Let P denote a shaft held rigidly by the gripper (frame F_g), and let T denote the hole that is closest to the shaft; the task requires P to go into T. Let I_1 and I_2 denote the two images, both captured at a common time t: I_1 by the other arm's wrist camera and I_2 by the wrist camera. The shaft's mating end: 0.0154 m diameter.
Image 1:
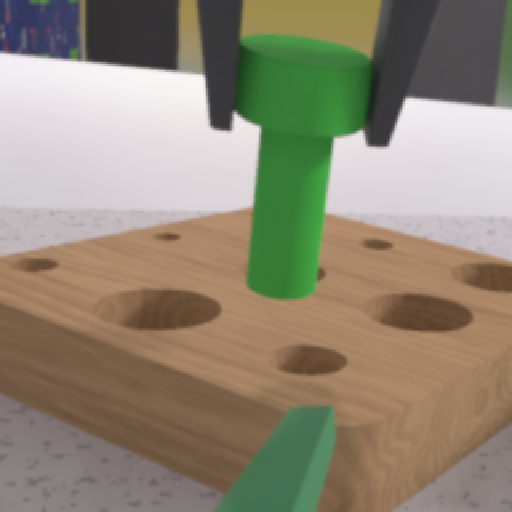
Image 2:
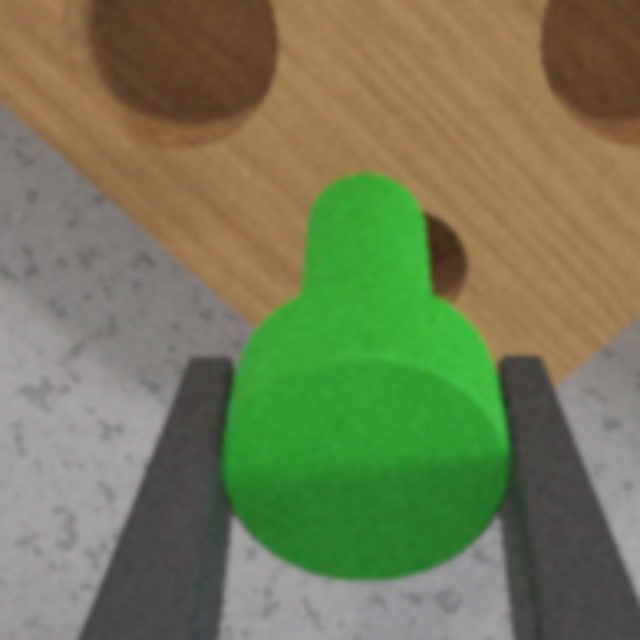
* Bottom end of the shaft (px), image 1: (281, 284)
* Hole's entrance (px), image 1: (307, 359)
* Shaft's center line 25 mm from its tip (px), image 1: (292, 180)
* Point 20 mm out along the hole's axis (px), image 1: (313, 273)
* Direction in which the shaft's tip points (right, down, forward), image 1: [-0.19, 0.89, 0.41]
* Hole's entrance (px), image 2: (408, 267)
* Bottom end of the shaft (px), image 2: (365, 227)
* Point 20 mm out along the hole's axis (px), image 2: (407, 320)
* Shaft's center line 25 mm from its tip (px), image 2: (365, 325)
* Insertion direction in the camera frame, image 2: [0.05, -0.43, 0.90]
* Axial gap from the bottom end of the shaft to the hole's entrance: 13.9 mm
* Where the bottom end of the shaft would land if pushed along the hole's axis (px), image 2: (368, 197)
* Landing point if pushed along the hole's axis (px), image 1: (277, 342)
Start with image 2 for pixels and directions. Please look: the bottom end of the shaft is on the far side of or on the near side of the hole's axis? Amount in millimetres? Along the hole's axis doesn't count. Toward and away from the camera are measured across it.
10.1 mm to the near side
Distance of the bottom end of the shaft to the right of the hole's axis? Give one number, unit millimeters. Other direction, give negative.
-6.2
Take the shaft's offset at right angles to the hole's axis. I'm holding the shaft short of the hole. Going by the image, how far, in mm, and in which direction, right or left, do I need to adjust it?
6.2 mm, right
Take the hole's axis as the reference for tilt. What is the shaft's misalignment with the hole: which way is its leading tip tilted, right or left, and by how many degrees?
Left, 3 degrees
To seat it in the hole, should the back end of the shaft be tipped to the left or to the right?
left
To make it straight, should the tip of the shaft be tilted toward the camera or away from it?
The tip should be tilted 8° away from the camera.
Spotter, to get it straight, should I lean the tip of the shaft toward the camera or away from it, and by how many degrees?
Away from the camera, 8°
